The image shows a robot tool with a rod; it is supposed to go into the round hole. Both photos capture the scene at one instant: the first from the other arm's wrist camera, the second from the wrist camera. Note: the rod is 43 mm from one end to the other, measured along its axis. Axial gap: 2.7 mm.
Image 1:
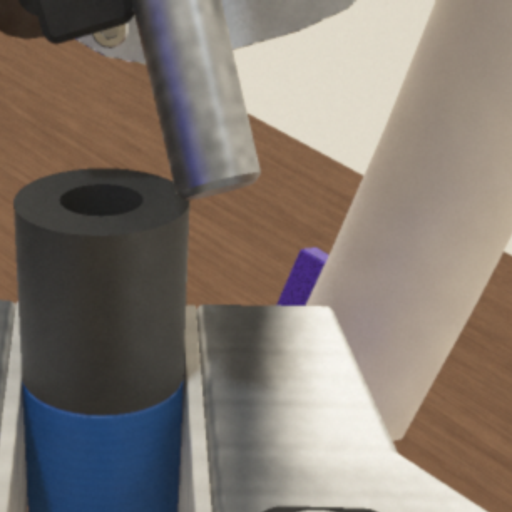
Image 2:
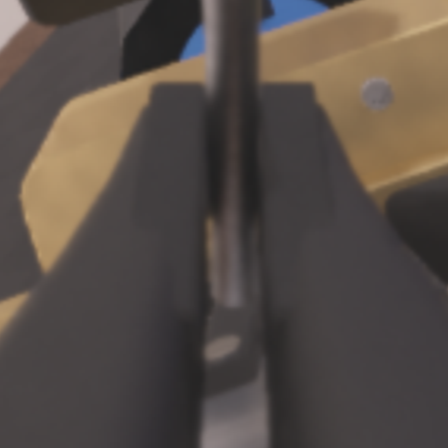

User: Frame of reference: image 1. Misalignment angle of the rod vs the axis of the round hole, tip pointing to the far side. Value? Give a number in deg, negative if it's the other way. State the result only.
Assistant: -27
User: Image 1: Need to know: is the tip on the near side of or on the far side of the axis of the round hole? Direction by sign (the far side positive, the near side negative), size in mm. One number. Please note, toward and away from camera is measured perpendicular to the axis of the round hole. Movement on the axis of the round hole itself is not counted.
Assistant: -5.2
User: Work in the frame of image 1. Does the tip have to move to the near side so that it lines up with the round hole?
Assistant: no
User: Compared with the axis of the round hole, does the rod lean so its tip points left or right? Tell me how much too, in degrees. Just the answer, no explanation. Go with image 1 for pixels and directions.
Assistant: right, 14°
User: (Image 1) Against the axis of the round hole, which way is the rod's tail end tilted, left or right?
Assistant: left
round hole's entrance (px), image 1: [101, 199]
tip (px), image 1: [219, 190]
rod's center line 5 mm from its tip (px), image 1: [198, 100]
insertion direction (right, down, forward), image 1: [0.02, 0.85, 0.53]
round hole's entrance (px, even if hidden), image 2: [310, 322]
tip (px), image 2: [234, 288]
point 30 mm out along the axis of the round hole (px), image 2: [217, 35]
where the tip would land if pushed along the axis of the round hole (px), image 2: [242, 312]
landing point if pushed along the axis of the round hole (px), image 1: [217, 236]
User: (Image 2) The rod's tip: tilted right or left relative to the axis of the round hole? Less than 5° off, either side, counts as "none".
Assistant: left
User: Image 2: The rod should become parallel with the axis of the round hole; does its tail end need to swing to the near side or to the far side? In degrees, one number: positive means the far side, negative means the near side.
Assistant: 29
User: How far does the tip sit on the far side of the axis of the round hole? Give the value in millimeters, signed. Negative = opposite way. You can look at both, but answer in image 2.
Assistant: 5.9
